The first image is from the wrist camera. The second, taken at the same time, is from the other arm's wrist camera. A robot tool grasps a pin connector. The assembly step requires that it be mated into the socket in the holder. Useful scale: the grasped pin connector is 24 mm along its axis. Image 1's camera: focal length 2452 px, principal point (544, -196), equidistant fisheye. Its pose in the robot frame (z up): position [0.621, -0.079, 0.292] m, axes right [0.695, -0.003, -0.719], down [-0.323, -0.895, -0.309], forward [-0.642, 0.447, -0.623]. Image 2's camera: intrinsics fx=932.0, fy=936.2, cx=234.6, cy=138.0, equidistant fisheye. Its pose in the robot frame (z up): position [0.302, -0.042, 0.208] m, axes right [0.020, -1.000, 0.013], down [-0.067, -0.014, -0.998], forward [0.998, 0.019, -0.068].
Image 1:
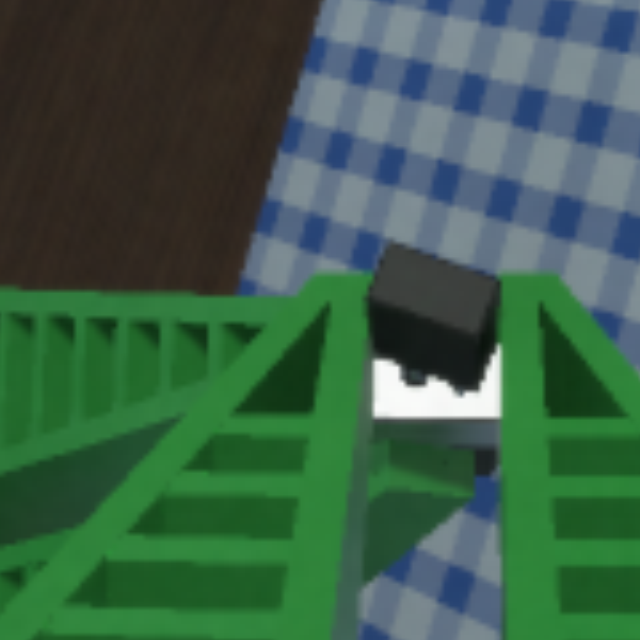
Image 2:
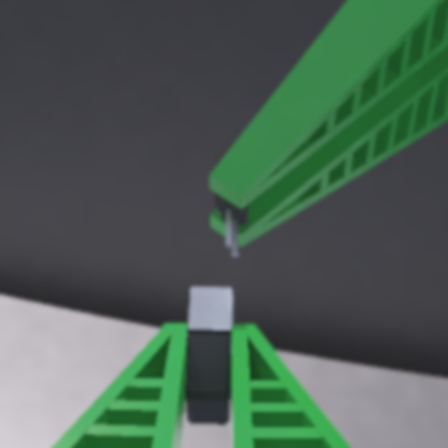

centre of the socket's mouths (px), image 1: (437, 374)
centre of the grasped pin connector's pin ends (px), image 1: (438, 379)
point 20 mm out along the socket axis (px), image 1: (442, 312)
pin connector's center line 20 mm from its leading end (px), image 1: (434, 305)
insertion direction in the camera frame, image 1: [-0.06, 0.45, 0.89]
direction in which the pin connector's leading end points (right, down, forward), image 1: [-0.03, 0.47, 0.88]
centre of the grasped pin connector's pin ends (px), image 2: (232, 249)
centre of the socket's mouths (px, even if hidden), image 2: (212, 303)
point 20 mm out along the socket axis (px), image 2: (216, 224)
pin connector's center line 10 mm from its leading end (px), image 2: (232, 211)
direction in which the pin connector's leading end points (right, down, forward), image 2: [0.00, 0.72, -0.69]
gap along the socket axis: 13.3 mm
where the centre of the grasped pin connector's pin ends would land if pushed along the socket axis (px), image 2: (230, 303)
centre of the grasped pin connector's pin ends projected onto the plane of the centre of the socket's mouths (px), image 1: (435, 415)

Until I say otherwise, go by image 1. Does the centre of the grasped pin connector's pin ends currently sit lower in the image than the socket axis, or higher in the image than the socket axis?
lower

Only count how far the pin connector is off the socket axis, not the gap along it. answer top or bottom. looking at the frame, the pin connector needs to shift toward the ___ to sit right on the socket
top

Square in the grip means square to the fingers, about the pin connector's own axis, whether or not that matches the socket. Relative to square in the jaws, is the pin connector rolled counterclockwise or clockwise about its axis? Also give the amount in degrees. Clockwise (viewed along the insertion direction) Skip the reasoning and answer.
clockwise, 20°

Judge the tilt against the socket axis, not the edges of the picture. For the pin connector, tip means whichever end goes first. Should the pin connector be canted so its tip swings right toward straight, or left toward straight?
Left

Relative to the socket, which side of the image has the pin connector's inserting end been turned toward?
Right

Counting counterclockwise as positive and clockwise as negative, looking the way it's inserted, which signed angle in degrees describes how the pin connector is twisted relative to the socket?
-20°

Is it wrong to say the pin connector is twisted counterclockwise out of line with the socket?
Yes
